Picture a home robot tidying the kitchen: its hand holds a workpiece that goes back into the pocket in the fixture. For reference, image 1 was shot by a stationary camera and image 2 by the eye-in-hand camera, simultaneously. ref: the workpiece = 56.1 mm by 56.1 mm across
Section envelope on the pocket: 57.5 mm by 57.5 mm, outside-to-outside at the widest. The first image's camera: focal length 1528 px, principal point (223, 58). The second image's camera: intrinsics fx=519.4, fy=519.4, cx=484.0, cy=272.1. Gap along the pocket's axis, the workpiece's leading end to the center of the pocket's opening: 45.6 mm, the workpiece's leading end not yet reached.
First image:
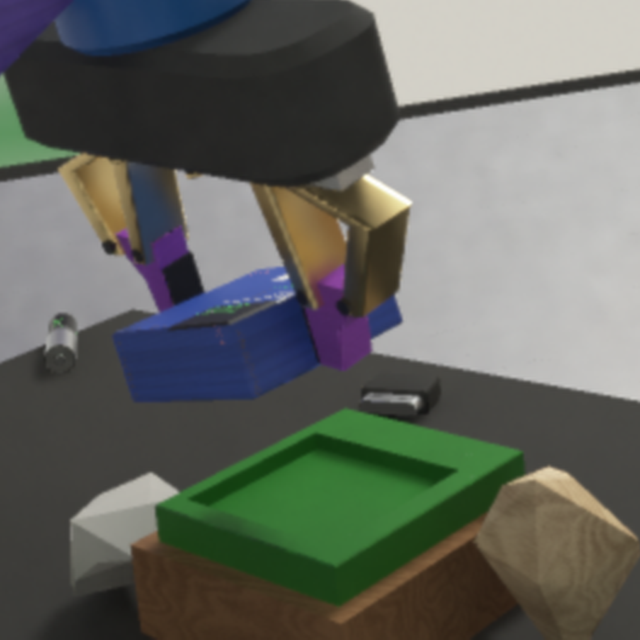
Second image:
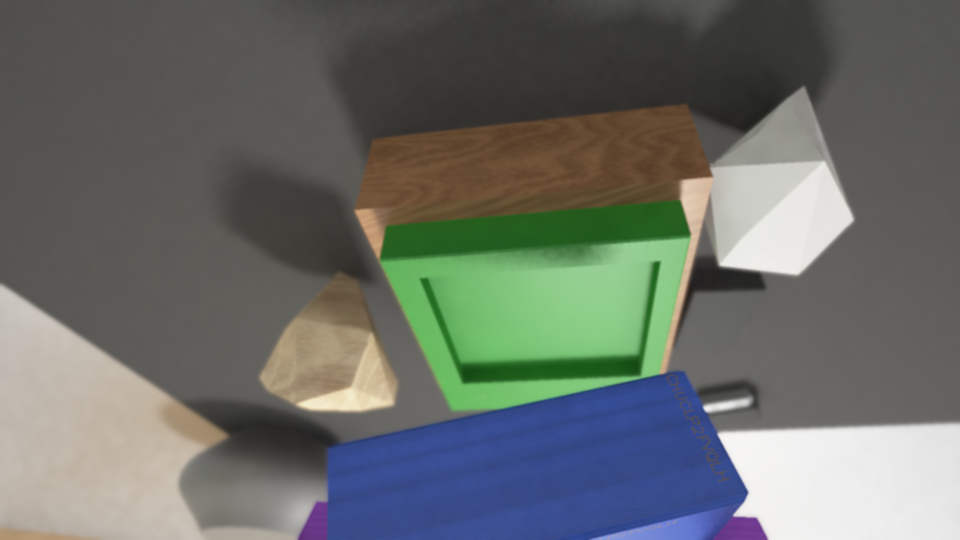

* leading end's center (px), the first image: (267, 364)
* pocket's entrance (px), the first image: (322, 484)
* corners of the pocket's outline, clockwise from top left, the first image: (186, 499), (315, 432), (460, 470), (331, 547)
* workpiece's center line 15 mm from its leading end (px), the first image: (250, 312)
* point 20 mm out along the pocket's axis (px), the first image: (315, 420)
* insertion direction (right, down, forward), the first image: [0.12, 0.98, 0.13]
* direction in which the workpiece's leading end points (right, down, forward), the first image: [0.31, 0.95, -0.01]
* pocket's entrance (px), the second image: (543, 333)
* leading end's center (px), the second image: (514, 474)
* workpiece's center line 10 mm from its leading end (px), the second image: (527, 527)
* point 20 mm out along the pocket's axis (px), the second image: (547, 399)
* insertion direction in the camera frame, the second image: [0.03, -0.78, 0.62]
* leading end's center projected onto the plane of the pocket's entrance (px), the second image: (513, 286)
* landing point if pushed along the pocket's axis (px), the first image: (285, 518)
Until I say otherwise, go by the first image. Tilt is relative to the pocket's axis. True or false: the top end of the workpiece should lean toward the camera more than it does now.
True
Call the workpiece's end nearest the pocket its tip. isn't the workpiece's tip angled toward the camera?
yes
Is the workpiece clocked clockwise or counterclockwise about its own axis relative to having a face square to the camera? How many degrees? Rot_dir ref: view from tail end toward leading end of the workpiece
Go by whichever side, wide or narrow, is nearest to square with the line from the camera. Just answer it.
36° counterclockwise
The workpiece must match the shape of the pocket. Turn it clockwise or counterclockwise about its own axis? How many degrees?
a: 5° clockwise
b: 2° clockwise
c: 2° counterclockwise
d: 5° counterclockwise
d
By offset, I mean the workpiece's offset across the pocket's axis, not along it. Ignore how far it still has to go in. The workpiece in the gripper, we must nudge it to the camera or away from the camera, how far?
Away from the camera, 20 mm.
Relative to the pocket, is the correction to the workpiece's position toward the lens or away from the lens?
Away from the lens
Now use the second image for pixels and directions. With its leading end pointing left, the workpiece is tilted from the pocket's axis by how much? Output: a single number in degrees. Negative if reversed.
13
